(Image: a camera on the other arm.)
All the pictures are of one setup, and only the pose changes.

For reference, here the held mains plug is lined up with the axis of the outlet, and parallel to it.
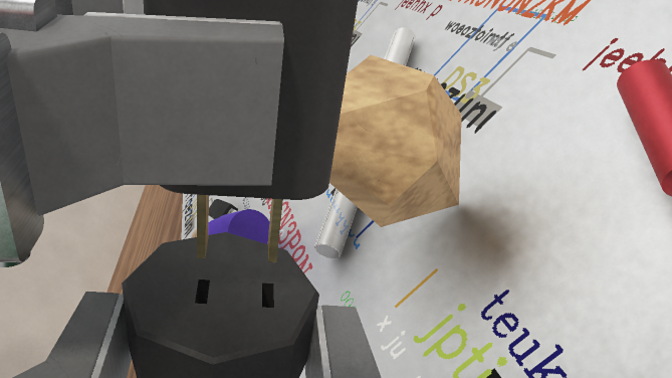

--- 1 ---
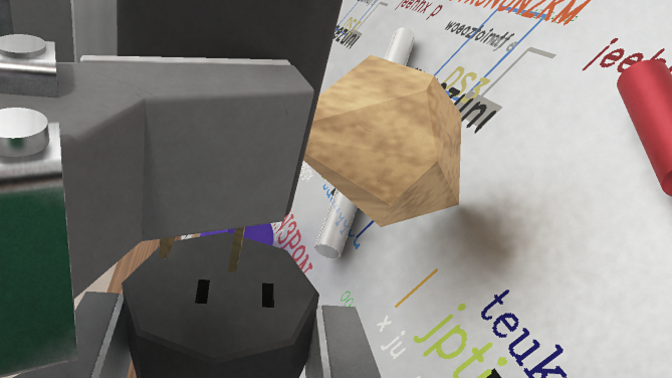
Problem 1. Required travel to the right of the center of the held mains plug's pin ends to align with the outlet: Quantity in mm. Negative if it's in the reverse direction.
6.7
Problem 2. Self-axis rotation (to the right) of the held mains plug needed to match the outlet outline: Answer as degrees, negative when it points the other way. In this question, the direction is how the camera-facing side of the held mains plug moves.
6
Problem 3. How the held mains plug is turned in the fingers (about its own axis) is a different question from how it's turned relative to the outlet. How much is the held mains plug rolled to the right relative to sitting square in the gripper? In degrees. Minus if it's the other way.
-24
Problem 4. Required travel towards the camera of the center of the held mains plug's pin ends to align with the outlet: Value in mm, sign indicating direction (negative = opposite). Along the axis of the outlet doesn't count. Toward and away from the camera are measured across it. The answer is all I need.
0.5
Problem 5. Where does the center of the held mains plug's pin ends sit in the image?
[200, 255]
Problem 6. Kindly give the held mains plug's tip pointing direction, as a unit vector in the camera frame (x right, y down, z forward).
[-0.13, 0.77, 0.63]
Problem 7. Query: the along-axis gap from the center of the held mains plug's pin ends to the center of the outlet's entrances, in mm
8.5 mm

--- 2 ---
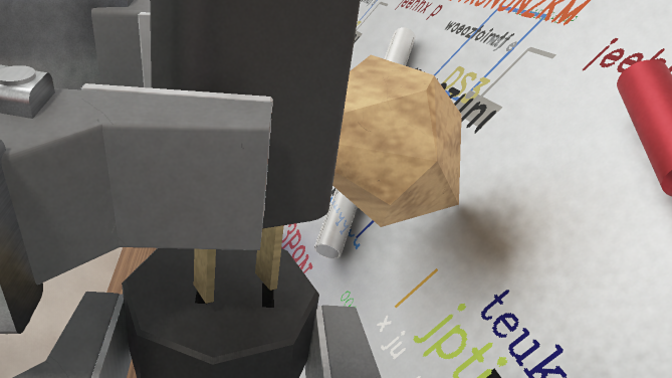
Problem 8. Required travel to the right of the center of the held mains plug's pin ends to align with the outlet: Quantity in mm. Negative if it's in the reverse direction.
0.0
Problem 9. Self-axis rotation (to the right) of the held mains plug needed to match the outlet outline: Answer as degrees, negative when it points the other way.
-26
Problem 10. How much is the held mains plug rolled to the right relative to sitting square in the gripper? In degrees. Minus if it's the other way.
29
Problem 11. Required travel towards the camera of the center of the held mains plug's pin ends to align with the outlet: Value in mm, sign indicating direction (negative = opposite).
-2.8
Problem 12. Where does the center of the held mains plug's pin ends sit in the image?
[235, 288]
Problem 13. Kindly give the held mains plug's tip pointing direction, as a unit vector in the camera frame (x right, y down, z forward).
[-0.05, 0.89, 0.46]
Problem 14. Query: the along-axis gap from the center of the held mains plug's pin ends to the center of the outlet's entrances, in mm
3.6 mm
